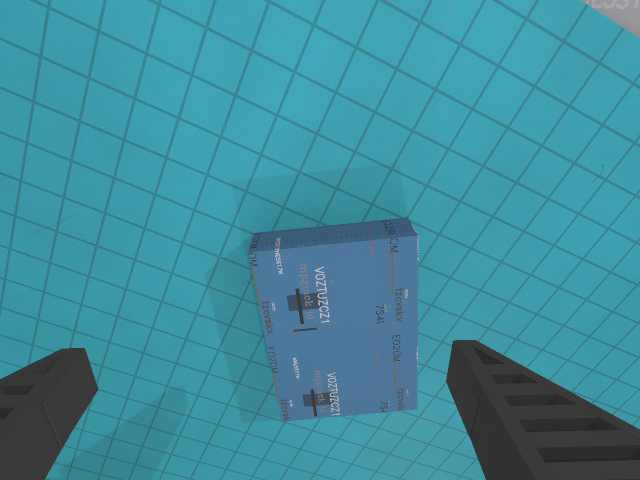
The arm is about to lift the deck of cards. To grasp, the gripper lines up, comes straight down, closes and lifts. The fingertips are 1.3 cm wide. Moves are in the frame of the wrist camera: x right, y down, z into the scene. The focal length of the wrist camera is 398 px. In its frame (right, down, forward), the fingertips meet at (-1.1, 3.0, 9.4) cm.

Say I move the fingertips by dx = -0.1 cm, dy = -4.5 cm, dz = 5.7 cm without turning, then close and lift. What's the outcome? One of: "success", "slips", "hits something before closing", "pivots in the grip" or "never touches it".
never touches it

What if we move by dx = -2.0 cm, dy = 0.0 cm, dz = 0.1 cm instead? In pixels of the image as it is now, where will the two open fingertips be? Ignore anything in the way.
(7, 366) and (362, 358)

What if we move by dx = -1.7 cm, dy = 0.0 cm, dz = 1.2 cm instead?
(54, 354) and (371, 347)
